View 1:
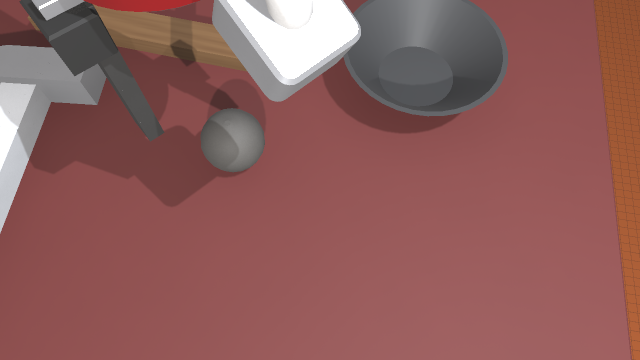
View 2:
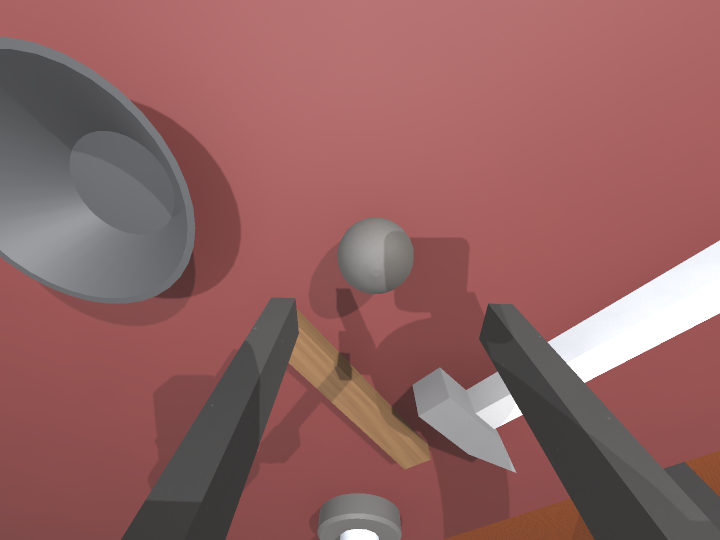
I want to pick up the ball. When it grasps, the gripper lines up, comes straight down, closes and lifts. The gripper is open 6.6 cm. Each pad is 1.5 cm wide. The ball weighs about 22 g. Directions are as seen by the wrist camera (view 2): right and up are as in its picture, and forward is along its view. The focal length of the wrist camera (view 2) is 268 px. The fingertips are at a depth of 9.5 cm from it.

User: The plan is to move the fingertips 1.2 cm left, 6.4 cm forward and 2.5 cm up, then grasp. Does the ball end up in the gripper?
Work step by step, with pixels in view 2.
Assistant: Open fingertips: [301, 256] and [412, 258]
Their height above the table: 0.8 cm
Way in: clear.
The fingers overlap it by 3.3 cm from their tips.
Width at the pads: 4.0 cm
Once gripped, the pads press on it head-on.
Weight: about 22 g
Center of mass: [375, 256], 0.6 cm horizontally from the middle of where it's gripped
The pads can hold that.
Answer: Yes
